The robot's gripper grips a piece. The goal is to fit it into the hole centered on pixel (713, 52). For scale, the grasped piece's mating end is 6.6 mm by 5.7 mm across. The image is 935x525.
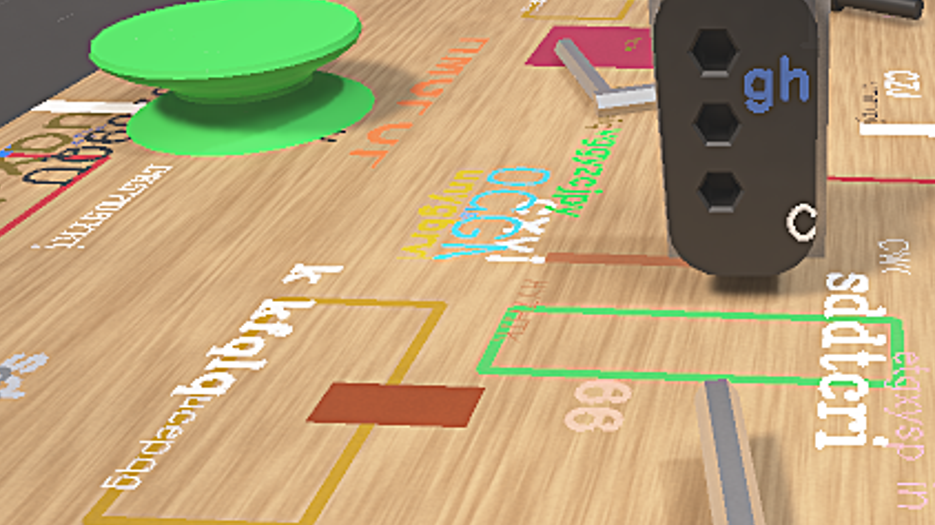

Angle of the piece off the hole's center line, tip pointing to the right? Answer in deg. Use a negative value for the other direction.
-9
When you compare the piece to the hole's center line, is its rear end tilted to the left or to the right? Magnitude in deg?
9° right
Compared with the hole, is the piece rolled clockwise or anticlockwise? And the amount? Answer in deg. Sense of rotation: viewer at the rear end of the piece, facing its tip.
0°
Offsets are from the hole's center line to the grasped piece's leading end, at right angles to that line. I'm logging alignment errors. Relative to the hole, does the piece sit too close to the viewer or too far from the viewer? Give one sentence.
It sits too far from the viewer.
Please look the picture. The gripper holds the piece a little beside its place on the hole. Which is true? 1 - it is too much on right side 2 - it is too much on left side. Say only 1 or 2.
1
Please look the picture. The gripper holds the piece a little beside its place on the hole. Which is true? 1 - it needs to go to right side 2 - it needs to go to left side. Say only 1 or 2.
2
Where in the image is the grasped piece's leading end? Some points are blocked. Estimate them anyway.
[716, 393]
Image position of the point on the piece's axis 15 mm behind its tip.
[727, 458]
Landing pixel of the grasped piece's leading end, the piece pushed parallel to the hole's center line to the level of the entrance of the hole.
[728, 246]
